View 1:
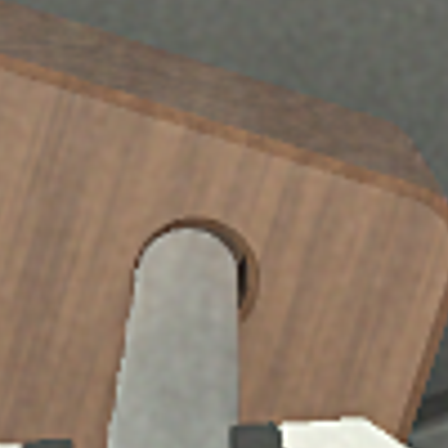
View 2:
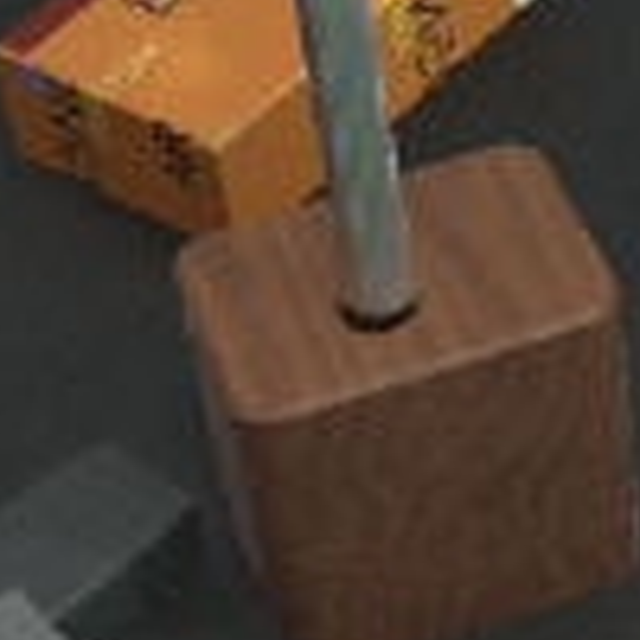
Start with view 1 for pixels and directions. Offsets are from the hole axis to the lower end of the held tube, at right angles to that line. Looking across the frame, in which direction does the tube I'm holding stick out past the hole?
To the left.
